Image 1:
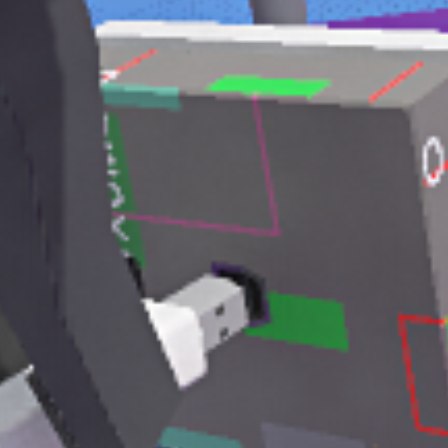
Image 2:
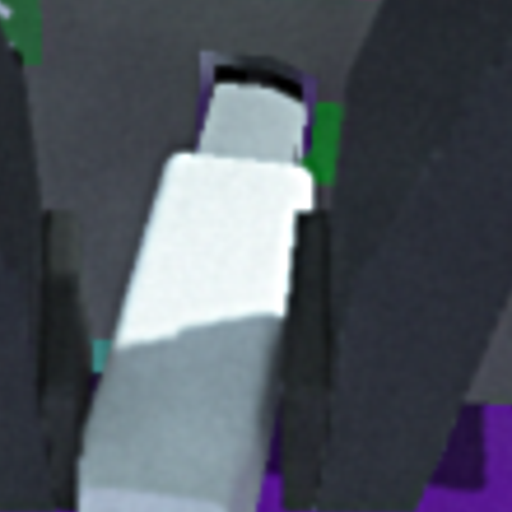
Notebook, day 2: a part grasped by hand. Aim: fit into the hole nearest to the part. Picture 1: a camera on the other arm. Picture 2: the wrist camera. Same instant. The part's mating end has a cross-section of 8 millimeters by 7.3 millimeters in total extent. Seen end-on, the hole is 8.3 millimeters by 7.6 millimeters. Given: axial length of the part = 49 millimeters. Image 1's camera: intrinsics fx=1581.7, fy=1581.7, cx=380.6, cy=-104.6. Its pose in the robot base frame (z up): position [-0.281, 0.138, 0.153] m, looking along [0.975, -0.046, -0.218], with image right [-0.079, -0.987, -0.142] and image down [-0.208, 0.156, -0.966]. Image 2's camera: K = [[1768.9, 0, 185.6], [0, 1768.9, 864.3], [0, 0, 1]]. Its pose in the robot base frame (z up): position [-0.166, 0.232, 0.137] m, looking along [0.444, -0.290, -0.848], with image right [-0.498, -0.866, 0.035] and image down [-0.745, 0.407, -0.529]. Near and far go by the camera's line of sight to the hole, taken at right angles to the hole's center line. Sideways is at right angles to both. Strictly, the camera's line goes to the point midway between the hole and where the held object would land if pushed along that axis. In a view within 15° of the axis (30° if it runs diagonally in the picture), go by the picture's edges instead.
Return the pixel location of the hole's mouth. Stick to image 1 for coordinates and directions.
[242, 296]

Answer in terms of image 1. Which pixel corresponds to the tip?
[228, 302]

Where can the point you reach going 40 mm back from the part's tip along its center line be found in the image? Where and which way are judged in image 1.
[29, 428]

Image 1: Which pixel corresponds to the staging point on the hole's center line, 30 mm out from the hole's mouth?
[119, 398]

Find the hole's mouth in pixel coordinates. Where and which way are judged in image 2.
[256, 112]

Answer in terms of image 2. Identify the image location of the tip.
[259, 130]

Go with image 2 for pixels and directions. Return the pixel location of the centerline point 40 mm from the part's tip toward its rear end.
[177, 453]

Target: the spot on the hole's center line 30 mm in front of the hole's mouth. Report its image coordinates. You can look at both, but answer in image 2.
[233, 357]

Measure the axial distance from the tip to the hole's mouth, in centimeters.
0.40 cm

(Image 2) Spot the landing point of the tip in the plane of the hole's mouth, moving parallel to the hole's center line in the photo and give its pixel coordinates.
[262, 100]

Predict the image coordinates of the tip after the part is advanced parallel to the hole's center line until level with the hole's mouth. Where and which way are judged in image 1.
[243, 290]

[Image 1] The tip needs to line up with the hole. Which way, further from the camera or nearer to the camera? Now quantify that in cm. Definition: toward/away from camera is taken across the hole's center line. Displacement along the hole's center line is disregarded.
further, 0.10 cm

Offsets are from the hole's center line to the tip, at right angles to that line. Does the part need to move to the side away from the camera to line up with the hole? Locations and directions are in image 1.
Yes

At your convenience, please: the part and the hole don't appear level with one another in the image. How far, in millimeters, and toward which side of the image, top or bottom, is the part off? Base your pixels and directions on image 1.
Toward the top, 0.6 mm

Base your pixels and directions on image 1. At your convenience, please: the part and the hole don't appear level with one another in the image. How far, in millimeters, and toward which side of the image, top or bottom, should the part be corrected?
Toward the bottom, 0.6 mm

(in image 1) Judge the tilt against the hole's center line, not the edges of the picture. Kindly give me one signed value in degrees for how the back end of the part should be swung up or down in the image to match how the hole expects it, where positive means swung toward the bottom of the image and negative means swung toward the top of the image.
+6°

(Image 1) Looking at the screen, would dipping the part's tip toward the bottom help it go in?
No

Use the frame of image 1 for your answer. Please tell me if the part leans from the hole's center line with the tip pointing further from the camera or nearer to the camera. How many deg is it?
nearer, 2 degrees

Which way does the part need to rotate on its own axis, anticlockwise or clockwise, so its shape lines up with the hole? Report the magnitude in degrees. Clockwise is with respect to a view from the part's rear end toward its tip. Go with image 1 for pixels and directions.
clockwise, 2 degrees
